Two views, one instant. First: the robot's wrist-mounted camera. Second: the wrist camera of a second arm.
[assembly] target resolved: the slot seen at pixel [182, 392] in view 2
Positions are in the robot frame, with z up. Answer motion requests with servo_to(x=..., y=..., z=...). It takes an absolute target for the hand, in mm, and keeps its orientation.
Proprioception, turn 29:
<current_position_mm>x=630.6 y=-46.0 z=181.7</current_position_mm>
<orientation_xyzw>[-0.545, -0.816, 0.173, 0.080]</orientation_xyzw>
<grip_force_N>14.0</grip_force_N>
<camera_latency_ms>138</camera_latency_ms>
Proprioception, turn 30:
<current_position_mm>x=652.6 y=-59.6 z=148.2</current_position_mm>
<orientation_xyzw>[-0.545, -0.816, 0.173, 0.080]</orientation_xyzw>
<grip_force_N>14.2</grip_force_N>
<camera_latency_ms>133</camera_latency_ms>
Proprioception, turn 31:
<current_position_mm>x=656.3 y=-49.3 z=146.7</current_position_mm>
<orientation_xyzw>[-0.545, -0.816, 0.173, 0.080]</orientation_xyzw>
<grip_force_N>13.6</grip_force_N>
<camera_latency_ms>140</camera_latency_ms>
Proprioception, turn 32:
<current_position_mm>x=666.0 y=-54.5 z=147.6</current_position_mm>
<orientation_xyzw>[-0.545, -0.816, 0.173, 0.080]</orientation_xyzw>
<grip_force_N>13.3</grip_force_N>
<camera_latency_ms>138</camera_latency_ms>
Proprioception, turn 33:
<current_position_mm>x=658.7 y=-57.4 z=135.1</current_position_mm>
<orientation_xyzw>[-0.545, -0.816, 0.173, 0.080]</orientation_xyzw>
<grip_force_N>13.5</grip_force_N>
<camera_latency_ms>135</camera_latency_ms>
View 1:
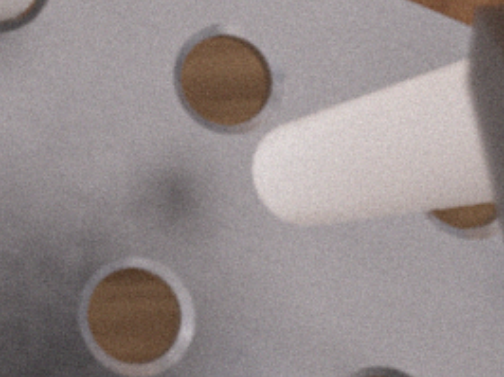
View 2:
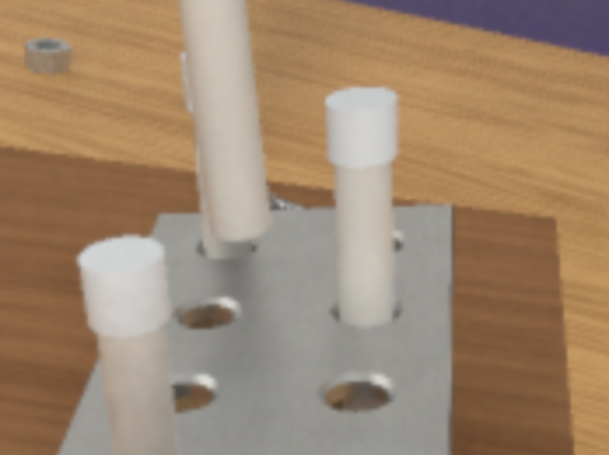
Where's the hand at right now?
x=658.7 y=-57.4 z=135.1

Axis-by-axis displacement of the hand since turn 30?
x=6.1 y=2.2 z=-13.1
